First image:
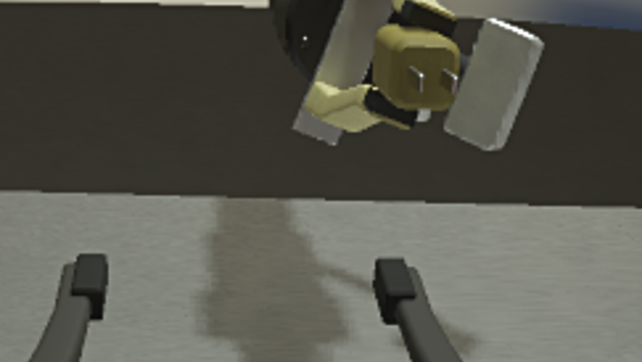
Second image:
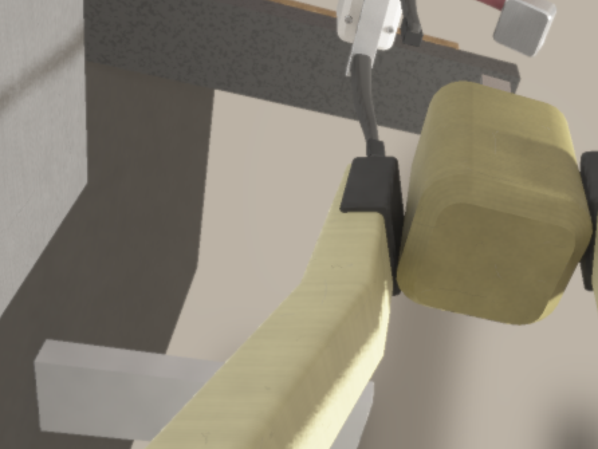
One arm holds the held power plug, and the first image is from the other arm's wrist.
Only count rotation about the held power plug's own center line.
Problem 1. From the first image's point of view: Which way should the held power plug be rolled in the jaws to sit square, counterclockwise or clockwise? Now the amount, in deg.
18.9° clockwise
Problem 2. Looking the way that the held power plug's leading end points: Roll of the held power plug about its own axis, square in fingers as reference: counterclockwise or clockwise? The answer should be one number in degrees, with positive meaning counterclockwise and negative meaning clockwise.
-18.9
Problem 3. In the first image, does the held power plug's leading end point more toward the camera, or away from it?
toward
